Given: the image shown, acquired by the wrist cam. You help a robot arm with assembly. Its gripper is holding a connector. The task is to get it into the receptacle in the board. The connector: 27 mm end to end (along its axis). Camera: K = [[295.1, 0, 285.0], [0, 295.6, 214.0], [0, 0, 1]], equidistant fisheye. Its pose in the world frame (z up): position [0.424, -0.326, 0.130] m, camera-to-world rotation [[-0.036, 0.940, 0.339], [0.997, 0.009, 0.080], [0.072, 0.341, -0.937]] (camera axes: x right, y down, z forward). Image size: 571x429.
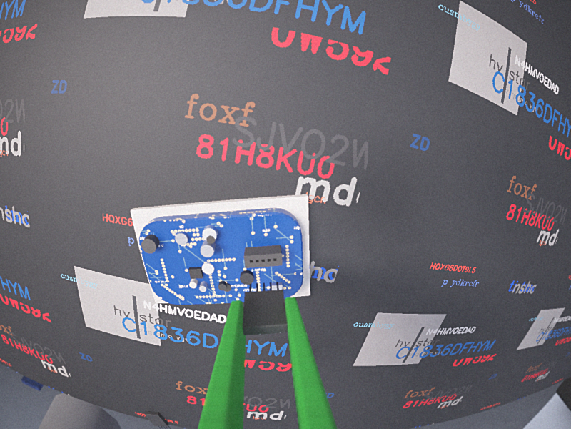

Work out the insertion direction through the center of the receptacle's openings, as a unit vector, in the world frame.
[0.00, 0.00, -1.00]
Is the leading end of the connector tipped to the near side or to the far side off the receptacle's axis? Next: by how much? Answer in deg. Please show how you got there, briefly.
If it were straight, the connector would be seen about 33° from end-on
It's seen about 32° from end-on
Its tail end leans 33 - 32 = 1° to the near side, so its leading end points to the far side
Answer: 1° to the far side
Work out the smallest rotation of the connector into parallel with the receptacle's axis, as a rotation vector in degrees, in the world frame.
[0, 1, 0]
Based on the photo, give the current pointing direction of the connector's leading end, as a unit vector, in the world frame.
[0.02, -0.01, -1.00]
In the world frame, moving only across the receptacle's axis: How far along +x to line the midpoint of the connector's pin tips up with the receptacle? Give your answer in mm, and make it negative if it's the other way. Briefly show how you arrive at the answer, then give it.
Move right ≈ -0.2 mm, along [-0.01, 1.00, 0.00]
Move to the far side ≈ -0.7 mm, along [1.00, 0.01, 0.00]
x: -0.2 × -0.01 + -0.7 × 1.0 = -0.7 mm
Answer: -0.7
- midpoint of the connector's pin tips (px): (263, 283)
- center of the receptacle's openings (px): (263, 260)
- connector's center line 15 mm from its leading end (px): (264, 307)
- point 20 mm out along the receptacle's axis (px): (263, 286)
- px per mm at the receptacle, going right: 2.3
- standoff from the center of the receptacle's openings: 16.8 mm
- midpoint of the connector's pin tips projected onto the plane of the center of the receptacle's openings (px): (263, 262)
